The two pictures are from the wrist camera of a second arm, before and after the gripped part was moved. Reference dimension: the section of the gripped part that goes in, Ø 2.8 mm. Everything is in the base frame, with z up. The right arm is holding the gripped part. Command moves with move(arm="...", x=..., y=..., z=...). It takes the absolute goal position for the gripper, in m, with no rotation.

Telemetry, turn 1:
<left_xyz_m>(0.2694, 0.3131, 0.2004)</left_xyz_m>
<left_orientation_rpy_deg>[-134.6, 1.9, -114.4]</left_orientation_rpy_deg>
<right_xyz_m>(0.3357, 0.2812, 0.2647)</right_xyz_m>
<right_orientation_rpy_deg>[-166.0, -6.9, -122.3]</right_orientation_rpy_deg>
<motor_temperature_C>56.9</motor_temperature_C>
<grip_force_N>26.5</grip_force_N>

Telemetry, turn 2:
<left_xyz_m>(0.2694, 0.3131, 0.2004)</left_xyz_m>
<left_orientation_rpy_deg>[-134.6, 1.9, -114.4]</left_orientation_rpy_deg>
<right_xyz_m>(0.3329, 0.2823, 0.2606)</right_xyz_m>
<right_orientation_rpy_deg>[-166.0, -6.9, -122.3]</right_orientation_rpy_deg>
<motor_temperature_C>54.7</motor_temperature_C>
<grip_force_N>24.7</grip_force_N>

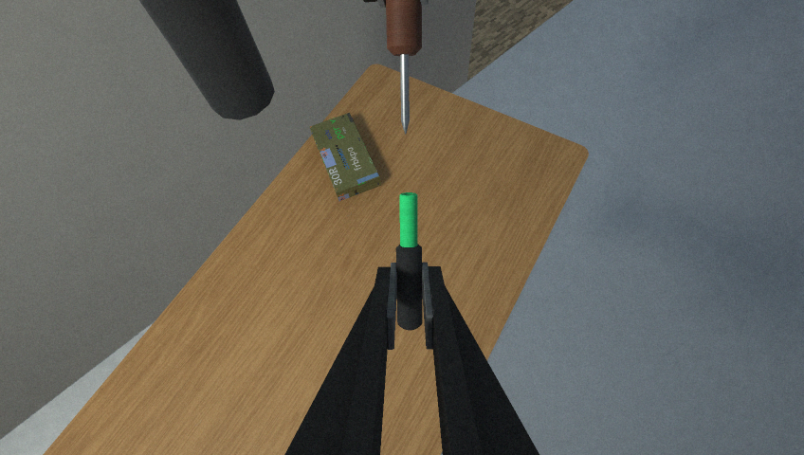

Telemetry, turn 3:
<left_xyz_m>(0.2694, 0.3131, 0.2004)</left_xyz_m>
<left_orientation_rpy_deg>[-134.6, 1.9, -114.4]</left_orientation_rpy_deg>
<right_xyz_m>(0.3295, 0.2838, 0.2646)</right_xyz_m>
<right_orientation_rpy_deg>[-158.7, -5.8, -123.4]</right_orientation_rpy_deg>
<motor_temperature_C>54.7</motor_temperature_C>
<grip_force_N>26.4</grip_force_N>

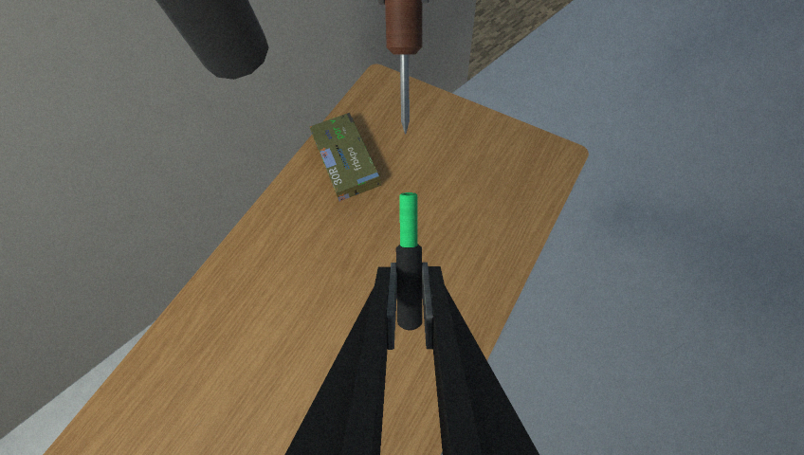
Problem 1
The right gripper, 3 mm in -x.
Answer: move(arm="right", x=0.3265, y=0.2838, z=0.2646)
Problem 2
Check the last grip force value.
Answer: 26.4 N
